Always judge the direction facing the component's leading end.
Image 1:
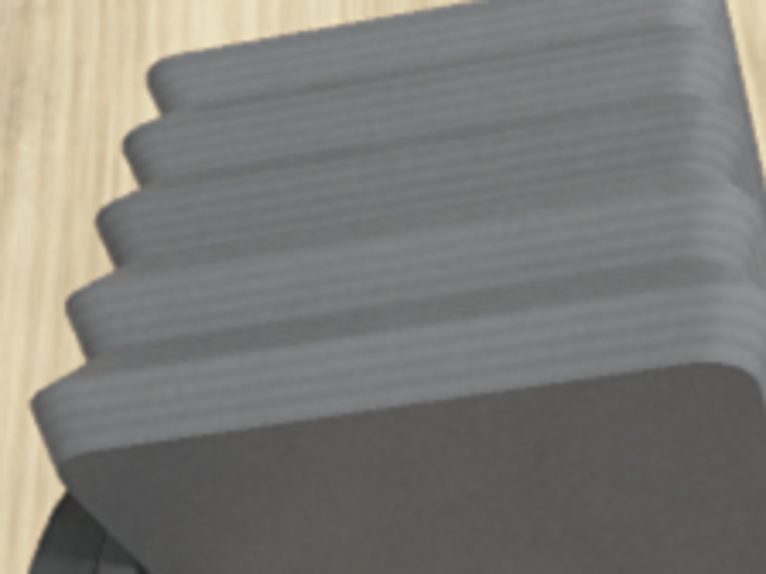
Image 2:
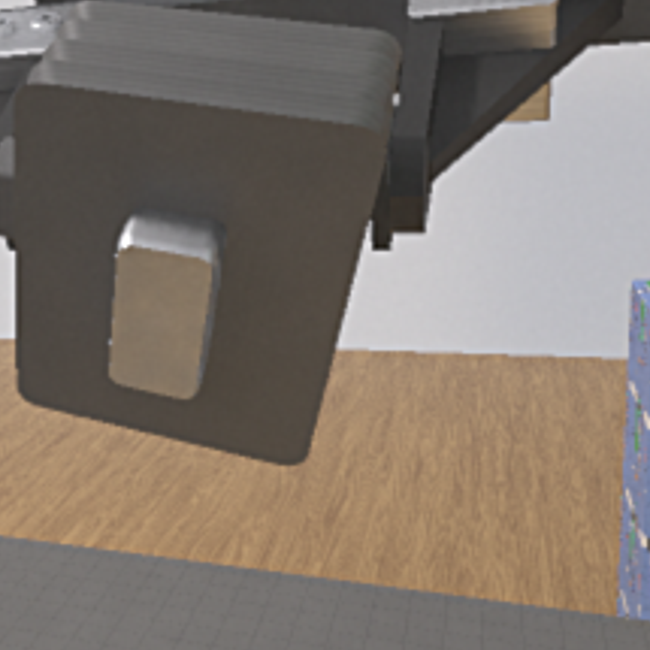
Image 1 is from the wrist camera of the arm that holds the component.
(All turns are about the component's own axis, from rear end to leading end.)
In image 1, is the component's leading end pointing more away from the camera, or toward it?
Away
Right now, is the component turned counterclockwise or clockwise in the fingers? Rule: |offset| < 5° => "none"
Clockwise
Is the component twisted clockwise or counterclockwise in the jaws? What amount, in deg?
Clockwise, 13°
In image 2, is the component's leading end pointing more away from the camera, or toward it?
Toward
